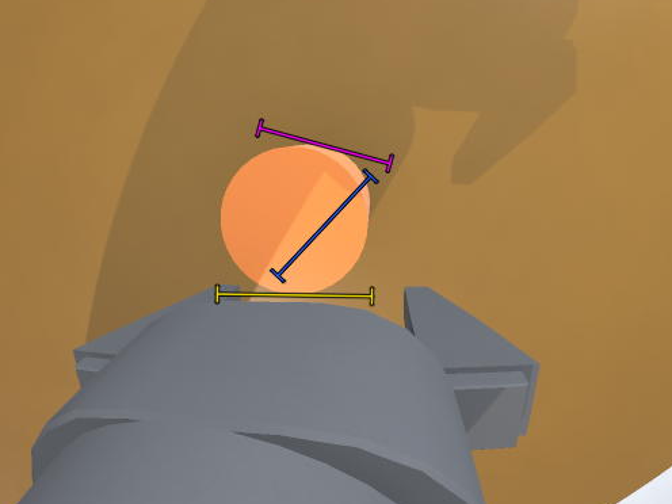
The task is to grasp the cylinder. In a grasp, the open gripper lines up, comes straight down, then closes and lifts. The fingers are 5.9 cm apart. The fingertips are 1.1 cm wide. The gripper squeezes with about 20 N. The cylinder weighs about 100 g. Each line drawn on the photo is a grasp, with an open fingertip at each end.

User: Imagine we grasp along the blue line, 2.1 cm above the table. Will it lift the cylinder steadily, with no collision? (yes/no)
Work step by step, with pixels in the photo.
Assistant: Open fingertips: (277, 275) and (370, 176)
Way in: clear.
The fingers overlap it by 2.7 cm from their tips.
Width at the pads: 5.3 cm
Once gripped, the pads press on it about 10° from head-on.
Weight: about 100 g
Center of mass: (302, 211), 1.0 cm horizontally from the middle of where it's gripped
The pads can hold that.
Answer: yes
